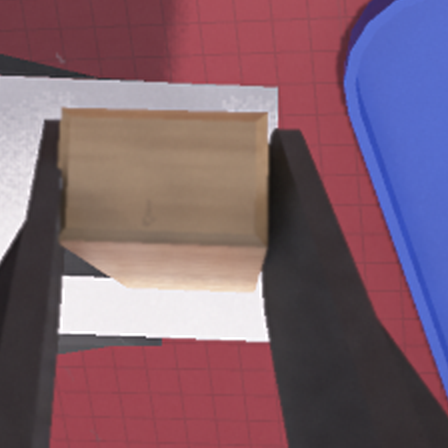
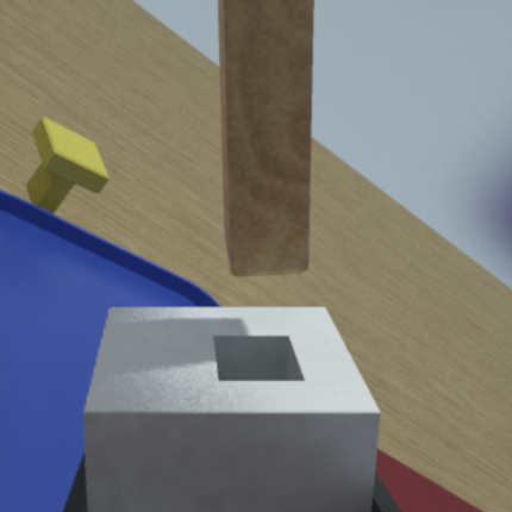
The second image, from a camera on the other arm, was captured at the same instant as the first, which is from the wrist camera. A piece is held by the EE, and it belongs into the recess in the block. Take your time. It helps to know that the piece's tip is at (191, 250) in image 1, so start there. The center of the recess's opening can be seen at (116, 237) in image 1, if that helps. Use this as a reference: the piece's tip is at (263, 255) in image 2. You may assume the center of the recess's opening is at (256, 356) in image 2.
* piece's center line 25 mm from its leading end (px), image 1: (185, 233)
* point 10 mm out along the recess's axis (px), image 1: (118, 235)
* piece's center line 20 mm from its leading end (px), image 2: (263, 115)
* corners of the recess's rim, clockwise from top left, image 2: (213, 335), (288, 335), (305, 380), (218, 380)
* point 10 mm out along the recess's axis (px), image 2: (258, 287)
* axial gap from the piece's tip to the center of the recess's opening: 11.9 mm
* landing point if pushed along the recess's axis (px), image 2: (260, 333)
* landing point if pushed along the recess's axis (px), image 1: (184, 251)
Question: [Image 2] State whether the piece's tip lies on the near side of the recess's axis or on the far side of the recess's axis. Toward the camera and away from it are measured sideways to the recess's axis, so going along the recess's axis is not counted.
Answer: far side
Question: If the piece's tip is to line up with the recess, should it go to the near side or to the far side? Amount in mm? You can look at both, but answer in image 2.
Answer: 9.7 mm to the near side
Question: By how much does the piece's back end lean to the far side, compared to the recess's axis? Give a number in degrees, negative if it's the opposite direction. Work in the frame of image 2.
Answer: -7
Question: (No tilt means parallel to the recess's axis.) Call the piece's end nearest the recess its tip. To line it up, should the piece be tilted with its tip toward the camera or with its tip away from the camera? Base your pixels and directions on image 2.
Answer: Tilt it 7° with its tip toward the camera.
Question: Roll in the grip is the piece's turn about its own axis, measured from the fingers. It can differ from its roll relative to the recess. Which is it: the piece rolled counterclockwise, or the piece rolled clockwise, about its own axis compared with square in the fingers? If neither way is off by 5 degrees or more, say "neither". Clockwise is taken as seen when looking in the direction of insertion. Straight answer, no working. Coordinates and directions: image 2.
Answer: neither
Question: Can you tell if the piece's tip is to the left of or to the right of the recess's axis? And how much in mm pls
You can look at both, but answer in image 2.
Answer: 0.6 mm right
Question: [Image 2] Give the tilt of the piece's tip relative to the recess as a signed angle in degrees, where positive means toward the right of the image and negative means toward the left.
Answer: +2°
